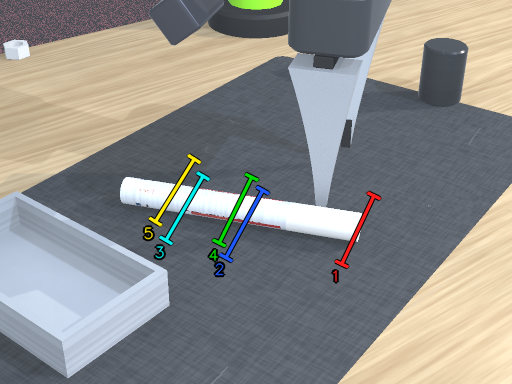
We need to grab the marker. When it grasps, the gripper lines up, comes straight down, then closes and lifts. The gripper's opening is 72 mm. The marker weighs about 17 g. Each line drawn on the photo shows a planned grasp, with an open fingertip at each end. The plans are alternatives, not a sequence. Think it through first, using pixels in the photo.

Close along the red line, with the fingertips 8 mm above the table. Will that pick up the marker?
Open fingertips: [341, 263] and [373, 195]
Way in: clear.
The fingers overlap it by 9 mm from their tips.
Width at the pads: 16 mm
Once gripped, the pads press on it head-on.
Weight: about 17 g
Center of mass: [238, 208], 69 mm horizontally from the middle of where it's gripped
The pads can hold that.
Answer: Yes

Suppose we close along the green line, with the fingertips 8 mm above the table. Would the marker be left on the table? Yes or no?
Open fingertips: [219, 242] and [251, 177]
Way in: clear.
The fingers overlap it by 8 mm from their tips.
Width at the pads: 15 mm
Once gripped, the pads press on it head-on.
Weight: about 17 g
Center of mass: [238, 208], 2 mm horizontally from the middle of where it's gripped
The pads can hold that.
Answer: No
